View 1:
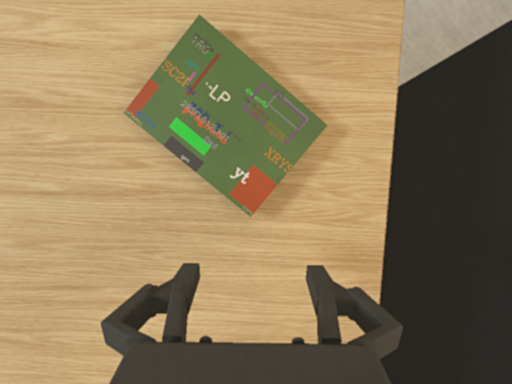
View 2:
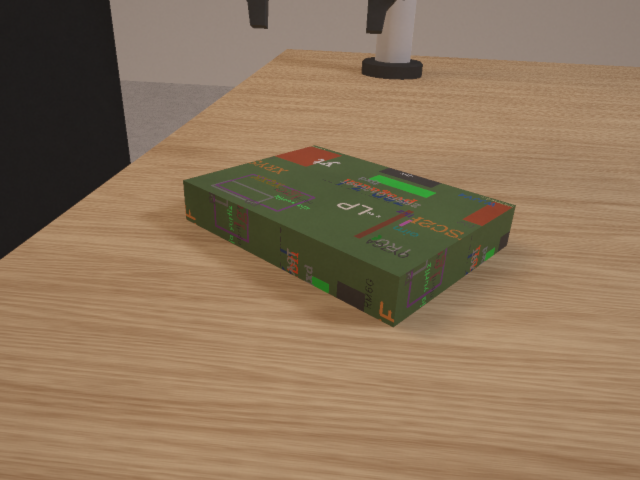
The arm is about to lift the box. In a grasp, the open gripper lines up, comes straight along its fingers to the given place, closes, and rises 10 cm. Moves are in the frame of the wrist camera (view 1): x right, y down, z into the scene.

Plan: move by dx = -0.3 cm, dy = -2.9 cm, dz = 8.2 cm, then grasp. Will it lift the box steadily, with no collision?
No.
